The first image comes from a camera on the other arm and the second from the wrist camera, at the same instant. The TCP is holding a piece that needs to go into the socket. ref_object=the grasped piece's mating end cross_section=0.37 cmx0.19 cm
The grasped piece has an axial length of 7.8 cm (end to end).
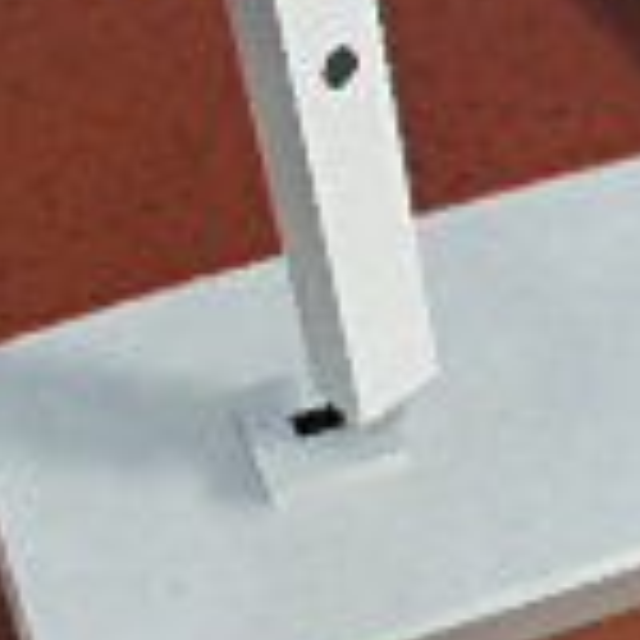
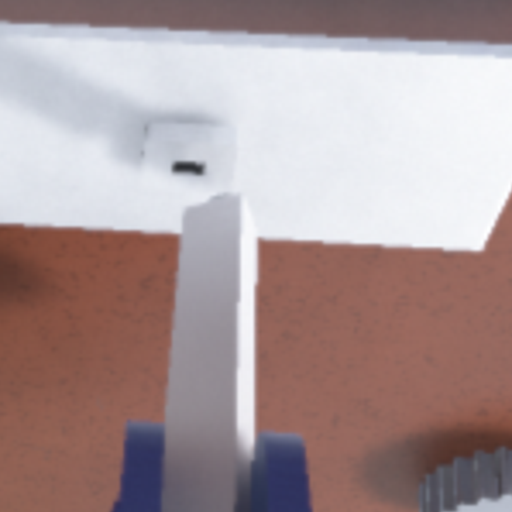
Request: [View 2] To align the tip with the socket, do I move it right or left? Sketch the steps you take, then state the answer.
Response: Tip at (220, 197), socket at (188, 168)
Gap along the axis ≈ 1.8 mm
Pushed straight in, it lands at (220, 187)
Its miss has a component of 32.9 px right
Scale that way ≈ 7.43 px/mm
Offset = 32.9 / 7.43 = 4.4 mm
=> left

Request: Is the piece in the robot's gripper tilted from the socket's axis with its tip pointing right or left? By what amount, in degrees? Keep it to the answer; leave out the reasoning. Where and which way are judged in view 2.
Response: right, 1°

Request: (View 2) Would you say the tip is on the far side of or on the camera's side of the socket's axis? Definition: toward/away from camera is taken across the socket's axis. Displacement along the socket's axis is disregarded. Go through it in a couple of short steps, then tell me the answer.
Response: View 2: tip at (220, 197), socket at (188, 168)
View 1: tip at (385, 428), socket at (318, 420)
Let g be the gap along the axis, d the offset away from view 2's camera, and s the offset to the right in view 2
s ≈ 4.4 mm
In view 2 it looks 3.9 mm out along the axis: 0.77 g + 0.64 d - 0.01 s = 3.9
In view 1 it looks -1.0 mm out along the axis: 0.52 g - 0.8 d + 0.29 s = -1.0
Solving: g = 1.8 mm, d = 4.0 mm
=> far side

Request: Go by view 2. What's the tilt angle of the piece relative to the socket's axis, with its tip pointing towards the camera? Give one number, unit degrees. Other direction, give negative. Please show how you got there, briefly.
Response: If it were straight, the piece would be seen about 52° from end-on
It's seen about 33° from end-on
Its back end leans 52 - 33 = 19° towards the camera, so its tip points away from the camera
=> -19
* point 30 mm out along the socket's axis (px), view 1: (305, 200)
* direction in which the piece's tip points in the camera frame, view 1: [0.12, 0.60, 0.79]
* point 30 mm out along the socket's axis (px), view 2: (180, 358)
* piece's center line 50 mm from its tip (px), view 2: (207, 458)
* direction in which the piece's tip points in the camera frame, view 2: [0.15, -0.65, 0.74]
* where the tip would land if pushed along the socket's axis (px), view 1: (385, 439)
